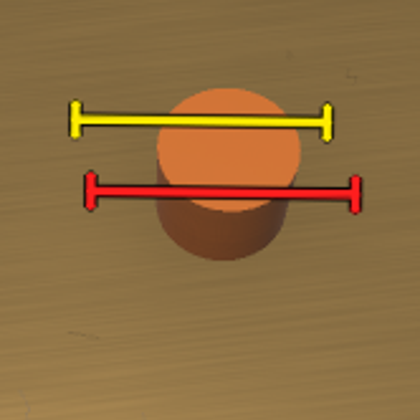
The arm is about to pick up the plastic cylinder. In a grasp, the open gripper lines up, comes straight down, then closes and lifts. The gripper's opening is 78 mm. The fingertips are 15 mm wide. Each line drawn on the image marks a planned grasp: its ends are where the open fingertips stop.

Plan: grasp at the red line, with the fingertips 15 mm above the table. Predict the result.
It's held firmly, and lifts cleanly.
